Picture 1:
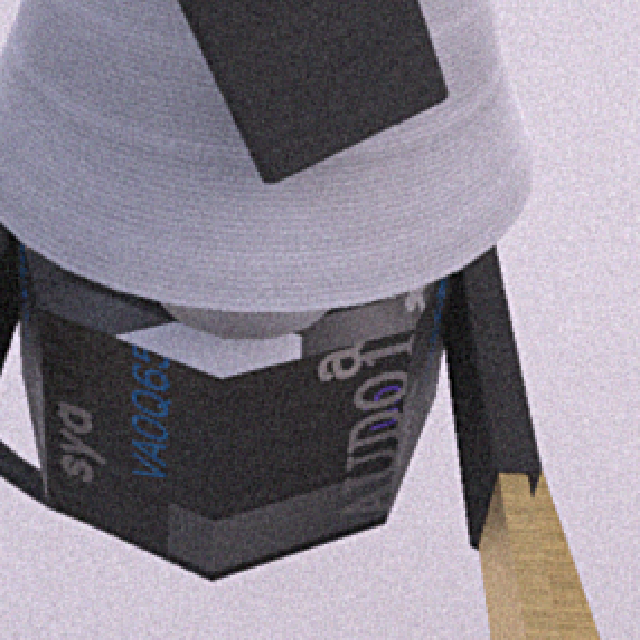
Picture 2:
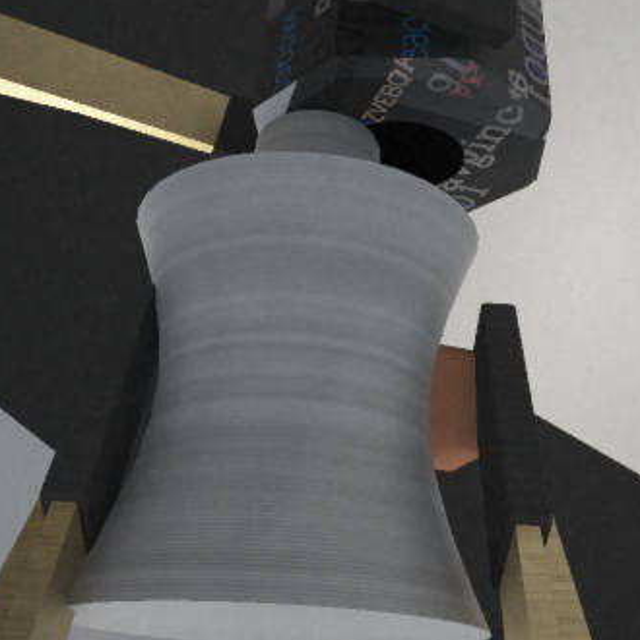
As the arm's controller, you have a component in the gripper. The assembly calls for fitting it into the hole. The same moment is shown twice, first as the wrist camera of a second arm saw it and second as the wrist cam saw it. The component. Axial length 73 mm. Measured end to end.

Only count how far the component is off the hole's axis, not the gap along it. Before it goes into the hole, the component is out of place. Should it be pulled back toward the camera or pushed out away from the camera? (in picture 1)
Pushed out

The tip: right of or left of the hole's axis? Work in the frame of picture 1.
Right

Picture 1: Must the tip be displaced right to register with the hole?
No

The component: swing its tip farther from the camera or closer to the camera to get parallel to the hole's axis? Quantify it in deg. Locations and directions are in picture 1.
0.0 degrees
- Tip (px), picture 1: (246, 270)
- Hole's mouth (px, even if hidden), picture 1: (242, 189)
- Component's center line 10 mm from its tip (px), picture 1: (251, 193)
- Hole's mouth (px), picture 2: (399, 157)
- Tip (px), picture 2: (318, 143)
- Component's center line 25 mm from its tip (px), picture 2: (306, 276)
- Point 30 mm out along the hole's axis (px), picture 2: (394, 318)
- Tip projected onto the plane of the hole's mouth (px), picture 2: (318, 143)
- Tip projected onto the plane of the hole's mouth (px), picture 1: (246, 272)
